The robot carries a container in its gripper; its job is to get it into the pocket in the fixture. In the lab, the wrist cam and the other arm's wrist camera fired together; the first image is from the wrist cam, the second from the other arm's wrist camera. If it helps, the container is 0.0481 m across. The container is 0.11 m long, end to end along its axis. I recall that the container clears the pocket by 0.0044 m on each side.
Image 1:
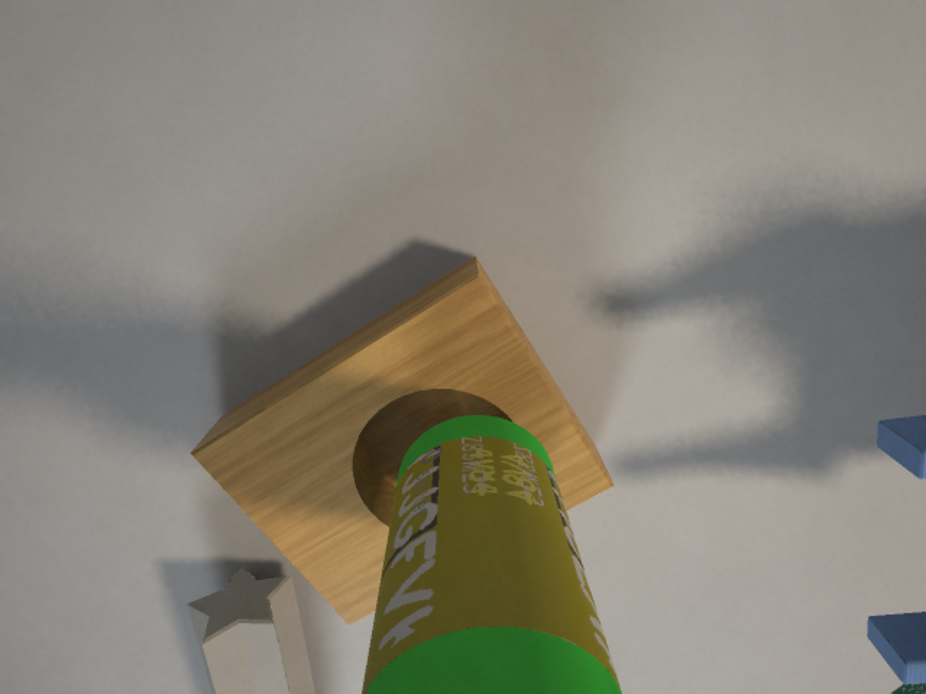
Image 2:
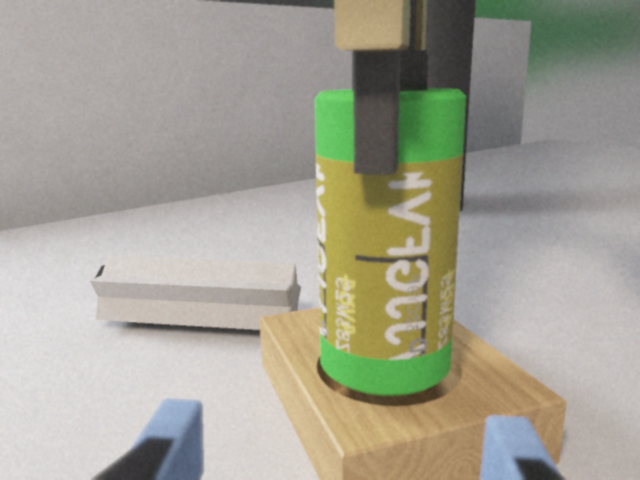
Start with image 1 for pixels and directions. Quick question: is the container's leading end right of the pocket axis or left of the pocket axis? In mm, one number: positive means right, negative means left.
+11.0
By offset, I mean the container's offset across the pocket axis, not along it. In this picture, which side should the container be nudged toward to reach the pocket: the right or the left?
It should be nudged toward the left.
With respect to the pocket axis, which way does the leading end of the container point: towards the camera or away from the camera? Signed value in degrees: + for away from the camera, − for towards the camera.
0.0
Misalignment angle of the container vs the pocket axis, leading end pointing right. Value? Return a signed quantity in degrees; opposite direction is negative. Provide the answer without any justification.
0.0
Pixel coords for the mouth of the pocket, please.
(441, 469)
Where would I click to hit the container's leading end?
(476, 481)
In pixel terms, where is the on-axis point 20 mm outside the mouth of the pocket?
(439, 507)
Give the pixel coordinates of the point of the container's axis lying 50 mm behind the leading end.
(484, 606)
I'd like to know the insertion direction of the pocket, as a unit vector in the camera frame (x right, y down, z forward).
[-0.02, -0.34, 0.94]
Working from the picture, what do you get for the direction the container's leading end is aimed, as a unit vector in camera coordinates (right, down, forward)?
[-0.02, -0.34, 0.94]
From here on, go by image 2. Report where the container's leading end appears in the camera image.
(384, 362)
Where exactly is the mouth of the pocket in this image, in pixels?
(388, 364)
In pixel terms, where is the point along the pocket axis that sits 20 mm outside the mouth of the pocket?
(389, 318)
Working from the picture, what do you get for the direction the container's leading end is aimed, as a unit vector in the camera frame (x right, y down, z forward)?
[0.02, 0.96, 0.29]
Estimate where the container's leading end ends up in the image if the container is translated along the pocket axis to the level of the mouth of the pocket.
(384, 379)
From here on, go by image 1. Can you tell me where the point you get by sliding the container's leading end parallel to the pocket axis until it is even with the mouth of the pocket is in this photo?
(475, 469)
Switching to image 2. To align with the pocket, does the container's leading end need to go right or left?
right
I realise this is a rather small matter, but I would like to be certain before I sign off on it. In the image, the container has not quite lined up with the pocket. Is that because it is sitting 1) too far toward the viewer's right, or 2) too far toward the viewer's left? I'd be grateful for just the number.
2
